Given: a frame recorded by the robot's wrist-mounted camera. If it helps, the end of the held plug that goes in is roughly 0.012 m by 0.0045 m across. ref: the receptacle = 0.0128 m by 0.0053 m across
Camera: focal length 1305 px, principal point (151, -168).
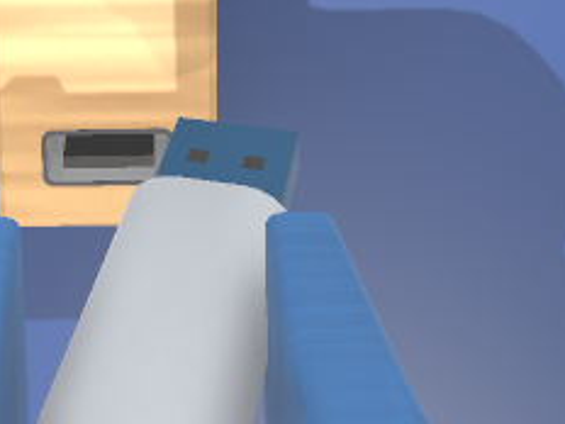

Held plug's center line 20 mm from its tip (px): (191, 286)
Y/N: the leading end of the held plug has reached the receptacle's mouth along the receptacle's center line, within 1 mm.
No
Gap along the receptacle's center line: 7.3 mm
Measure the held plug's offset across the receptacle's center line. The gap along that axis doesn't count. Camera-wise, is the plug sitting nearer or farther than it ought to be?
nearer
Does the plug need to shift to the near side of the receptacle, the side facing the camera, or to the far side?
far
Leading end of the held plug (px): (238, 141)
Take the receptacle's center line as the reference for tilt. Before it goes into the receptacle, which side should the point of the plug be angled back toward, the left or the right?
It should be angled back toward the left.
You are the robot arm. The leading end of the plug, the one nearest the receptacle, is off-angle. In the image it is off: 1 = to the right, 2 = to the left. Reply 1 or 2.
1
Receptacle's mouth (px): (108, 157)
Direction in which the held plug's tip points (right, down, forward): [0.26, -0.41, 0.88]
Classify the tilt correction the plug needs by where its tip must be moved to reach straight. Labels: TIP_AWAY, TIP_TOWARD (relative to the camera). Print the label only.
TIP_AWAY
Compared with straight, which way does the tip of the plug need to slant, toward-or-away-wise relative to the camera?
Away from the camera
